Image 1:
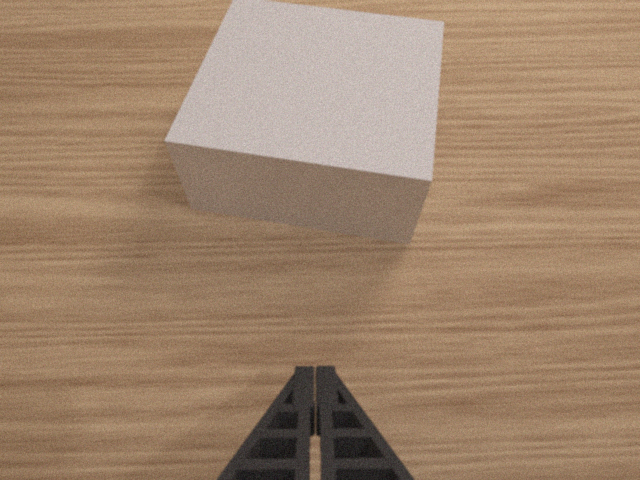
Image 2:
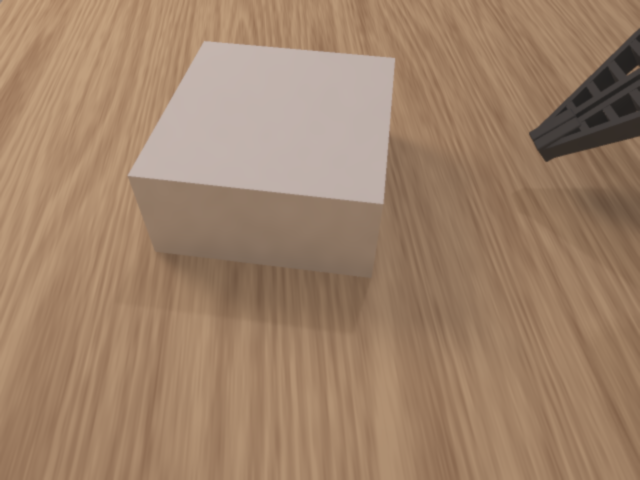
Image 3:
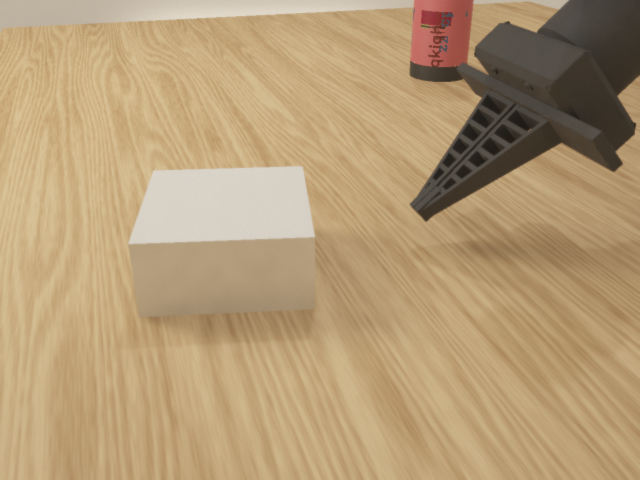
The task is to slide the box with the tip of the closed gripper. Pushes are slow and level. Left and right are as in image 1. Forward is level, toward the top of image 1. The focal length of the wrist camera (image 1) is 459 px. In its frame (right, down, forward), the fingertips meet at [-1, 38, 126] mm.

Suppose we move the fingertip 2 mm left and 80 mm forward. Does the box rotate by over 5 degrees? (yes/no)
no
